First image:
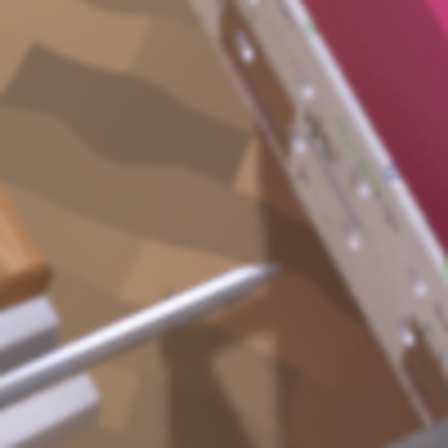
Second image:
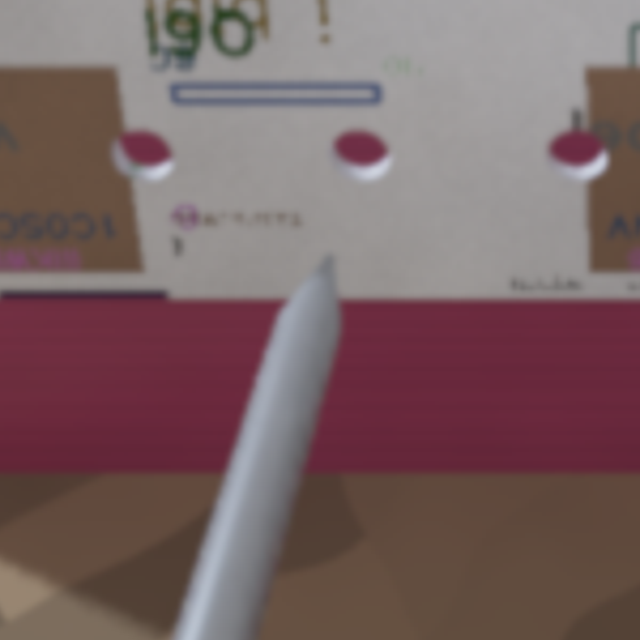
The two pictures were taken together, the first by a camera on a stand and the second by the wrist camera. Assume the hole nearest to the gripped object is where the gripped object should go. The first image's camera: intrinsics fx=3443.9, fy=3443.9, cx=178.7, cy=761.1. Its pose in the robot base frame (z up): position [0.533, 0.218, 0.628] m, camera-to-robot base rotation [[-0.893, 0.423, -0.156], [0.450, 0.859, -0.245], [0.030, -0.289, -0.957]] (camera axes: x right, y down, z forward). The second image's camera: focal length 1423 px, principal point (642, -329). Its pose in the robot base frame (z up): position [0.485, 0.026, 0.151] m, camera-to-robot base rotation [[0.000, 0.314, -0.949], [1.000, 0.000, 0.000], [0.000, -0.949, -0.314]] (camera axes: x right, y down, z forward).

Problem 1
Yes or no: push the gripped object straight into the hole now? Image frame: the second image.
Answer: Yes. It's lined up and straight, so push it straight in.
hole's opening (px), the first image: (349, 234)
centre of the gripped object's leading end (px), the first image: (281, 265)
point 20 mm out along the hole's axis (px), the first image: (250, 278)
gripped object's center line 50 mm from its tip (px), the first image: (30, 378)
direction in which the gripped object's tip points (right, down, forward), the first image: [0.89, -0.42, 0.15]
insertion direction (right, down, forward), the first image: [0.89, -0.42, 0.16]
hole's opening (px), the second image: (359, 155)
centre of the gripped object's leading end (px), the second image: (329, 257)
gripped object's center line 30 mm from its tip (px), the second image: (236, 571)
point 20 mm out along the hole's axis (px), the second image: (314, 308)
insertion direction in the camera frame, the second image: [0.00, -0.31, 0.95]
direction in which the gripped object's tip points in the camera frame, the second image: [0.00, -0.32, 0.95]
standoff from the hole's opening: 13.8 mm
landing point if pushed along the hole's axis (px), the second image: (359, 156)
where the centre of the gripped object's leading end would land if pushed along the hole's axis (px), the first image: (349, 234)
